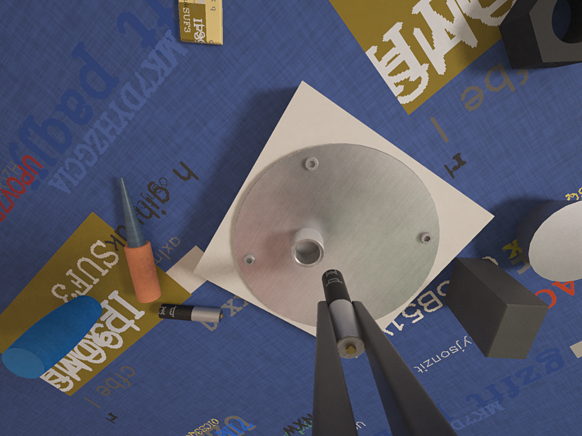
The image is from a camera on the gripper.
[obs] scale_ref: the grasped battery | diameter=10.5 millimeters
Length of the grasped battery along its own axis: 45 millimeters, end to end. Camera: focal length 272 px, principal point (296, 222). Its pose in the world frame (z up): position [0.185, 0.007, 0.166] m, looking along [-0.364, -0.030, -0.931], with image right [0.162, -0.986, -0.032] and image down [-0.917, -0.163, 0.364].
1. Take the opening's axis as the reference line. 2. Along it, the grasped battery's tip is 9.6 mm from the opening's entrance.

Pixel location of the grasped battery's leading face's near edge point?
(331, 269)

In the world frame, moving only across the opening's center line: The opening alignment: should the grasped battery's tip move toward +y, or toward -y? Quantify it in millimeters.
13 mm +y

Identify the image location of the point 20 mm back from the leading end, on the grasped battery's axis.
(338, 303)

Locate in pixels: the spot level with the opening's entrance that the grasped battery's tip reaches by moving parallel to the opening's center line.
(330, 267)

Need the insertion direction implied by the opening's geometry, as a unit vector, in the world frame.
[0.00, 0.00, -1.00]

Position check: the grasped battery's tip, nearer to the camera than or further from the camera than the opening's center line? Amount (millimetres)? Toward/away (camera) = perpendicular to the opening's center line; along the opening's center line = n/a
10 mm further

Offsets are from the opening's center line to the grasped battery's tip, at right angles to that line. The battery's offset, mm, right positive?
11 mm

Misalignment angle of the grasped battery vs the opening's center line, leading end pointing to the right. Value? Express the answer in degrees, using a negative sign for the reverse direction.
-3.1

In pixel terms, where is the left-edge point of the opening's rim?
(294, 254)

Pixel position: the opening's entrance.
(307, 253)

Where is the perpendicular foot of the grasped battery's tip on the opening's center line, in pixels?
(307, 263)

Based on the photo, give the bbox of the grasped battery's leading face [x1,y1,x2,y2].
[322, 269, 342, 286]

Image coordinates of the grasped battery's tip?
(332, 278)

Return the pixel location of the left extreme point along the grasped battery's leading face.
(322, 279)

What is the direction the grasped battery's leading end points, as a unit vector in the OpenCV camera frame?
[-0.02, -0.36, 0.93]

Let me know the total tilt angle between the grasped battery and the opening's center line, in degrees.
3.1
